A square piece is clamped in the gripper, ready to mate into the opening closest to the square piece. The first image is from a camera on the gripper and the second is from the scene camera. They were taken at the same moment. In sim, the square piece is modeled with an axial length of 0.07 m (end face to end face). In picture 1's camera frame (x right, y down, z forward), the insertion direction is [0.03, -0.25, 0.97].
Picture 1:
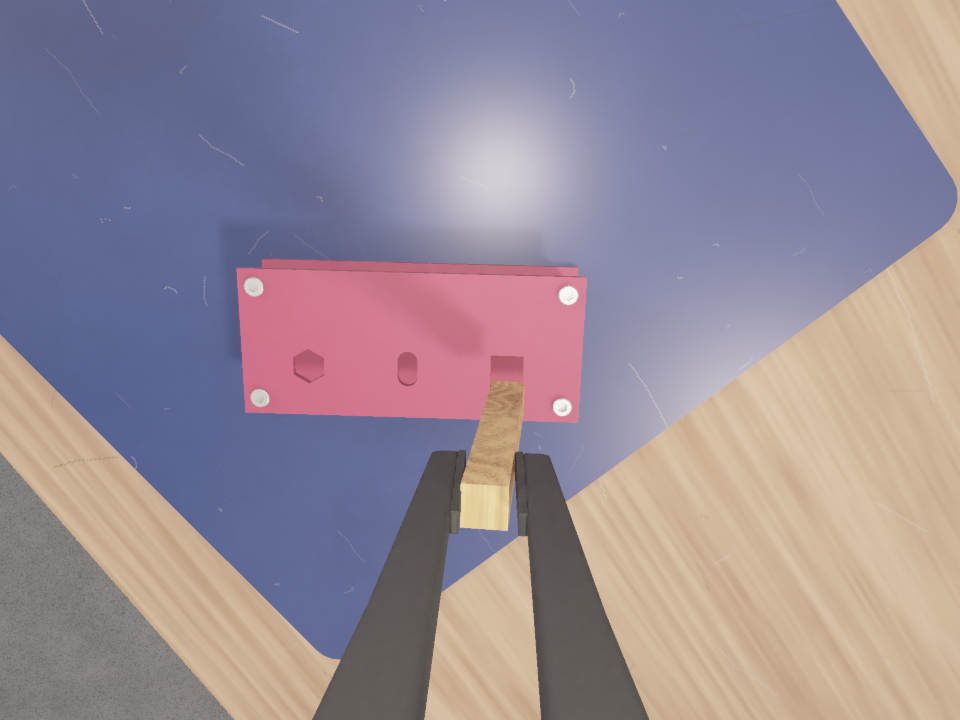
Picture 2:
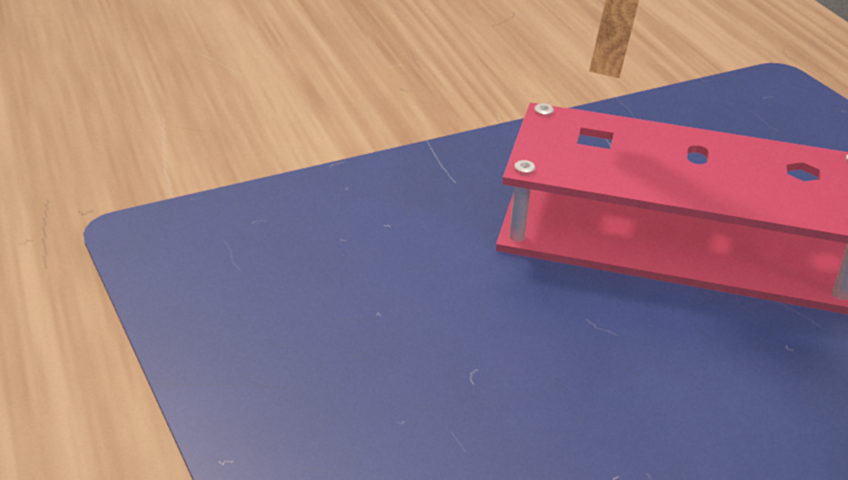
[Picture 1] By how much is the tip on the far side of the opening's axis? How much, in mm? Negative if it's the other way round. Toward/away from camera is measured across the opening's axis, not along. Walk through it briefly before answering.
Picture 1: tip at (507, 397), opening at (506, 372)
Picture 2: tip at (605, 68), opening at (595, 138)
Let g be the gap along the axis, d the offset away from picture 1's camera, and s the offset to the right in picture 1
s ≈ 0.0 mm
In picture 1 it looks 7.3 mm out along the axis: 0.27 g + 0.96 d = 7.3
In picture 2 it looks 21.3 mm out along the axis: 0.86 g + 0.5 d - 0.01 s = 21.3
Solving: g = 24.3 mm, d = 0.8 mm
=> 0.8
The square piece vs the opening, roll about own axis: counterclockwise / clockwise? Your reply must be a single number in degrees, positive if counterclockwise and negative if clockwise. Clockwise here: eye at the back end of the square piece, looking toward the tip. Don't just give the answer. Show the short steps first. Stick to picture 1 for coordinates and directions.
Across its tip, its midline runs from (491, 396) to (524, 398)
Matched to the opening, that would run from (491, 396) to (524, 398)
So it's rolled about 0°
=> 0
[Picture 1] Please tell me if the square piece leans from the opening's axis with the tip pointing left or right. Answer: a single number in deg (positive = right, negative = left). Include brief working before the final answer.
Tip at (507, 397)
50 mm back along its center line: (493, 465)
If it were straight, that would be at (510, 465)
The difference has a component of 17.5 px left
At about 4.53 px/mm, that's 17.5 / 4.53 = 3.9 mm
Its back end leans asin(3.9 / 50) = 4° that way, so its tip points right
=> 4
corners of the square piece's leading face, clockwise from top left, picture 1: (492, 380), (524, 382), (523, 413), (491, 411)
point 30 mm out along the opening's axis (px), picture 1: (508, 400)
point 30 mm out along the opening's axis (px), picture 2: (608, 52)
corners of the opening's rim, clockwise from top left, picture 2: (580, 127), (614, 132), (610, 149), (576, 143)
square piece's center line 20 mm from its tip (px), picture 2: (620, 7)
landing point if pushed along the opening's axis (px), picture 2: (595, 136)
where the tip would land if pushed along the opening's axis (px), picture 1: (506, 374)
